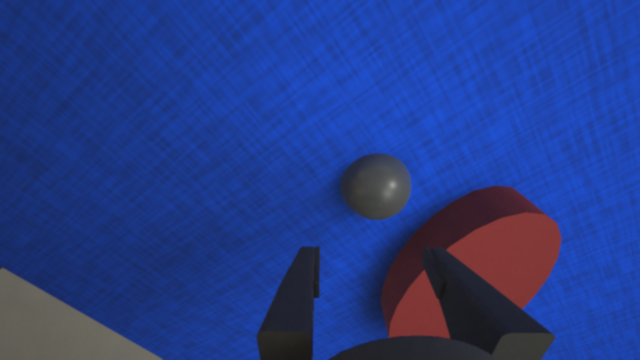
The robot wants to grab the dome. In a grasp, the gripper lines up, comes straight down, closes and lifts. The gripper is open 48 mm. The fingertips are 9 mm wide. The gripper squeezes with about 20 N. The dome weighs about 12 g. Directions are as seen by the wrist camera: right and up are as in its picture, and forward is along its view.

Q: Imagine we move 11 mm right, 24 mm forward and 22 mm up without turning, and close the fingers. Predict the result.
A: It slips out of the fingers as they lift.

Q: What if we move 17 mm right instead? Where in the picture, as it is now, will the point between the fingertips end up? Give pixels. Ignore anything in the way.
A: (407, 253)
